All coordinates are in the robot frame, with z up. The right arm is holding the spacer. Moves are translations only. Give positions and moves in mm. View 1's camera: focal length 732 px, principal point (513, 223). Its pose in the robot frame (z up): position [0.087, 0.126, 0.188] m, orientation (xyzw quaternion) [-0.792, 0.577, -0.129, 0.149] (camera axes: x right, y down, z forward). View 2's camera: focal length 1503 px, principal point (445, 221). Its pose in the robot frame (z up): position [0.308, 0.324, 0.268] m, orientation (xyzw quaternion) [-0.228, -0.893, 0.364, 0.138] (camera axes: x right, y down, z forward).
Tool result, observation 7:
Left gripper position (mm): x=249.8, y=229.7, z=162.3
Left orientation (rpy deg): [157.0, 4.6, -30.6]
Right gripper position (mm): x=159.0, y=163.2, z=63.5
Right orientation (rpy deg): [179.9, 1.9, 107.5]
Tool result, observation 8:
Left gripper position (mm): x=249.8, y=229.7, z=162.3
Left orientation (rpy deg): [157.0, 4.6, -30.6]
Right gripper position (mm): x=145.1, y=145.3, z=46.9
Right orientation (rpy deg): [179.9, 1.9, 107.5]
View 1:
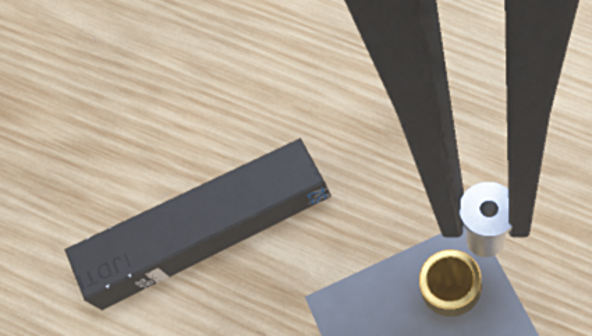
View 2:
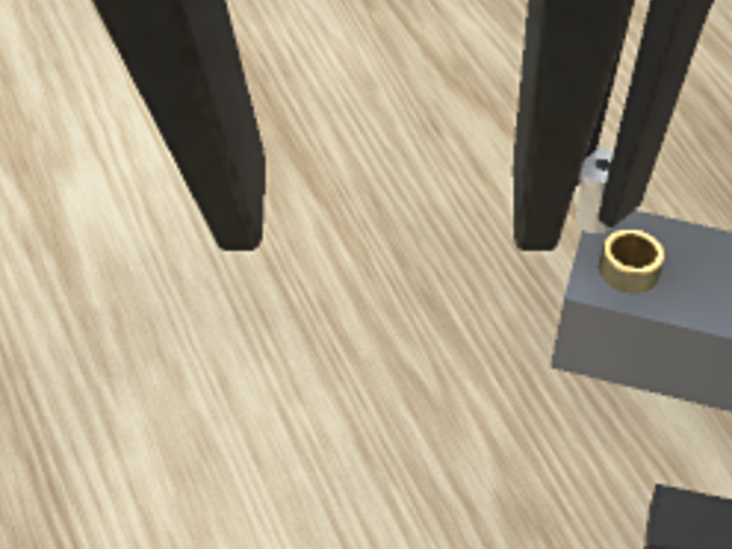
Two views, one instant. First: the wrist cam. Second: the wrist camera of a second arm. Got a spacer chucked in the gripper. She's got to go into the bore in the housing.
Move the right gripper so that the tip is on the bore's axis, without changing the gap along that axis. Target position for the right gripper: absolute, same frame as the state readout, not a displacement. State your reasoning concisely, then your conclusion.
Now at x=145.1, y=145.3, z=46.9
Move by x=-8.5, y=5.6, z=0.0
x: 145.1 - 8.5 = 136.6
y: 145.3 + 5.6 = 150.9
z: 46.9 + 0.0 = 46.9
Answer: x=136.6, y=150.9, z=46.9
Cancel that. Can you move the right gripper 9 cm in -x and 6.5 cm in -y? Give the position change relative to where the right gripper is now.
x=-90.0, y=-65.0, z=0.0
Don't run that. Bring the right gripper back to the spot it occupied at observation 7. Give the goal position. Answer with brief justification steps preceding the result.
Now at x=145.1, y=145.3, z=46.9
Move by x=13.9, y=17.9, z=16.6
x: 145.1 + 13.9 = 159.0
y: 145.3 + 17.9 = 163.2
z: 46.9 + 16.6 = 63.5
Answer: x=159.0, y=163.2, z=63.5
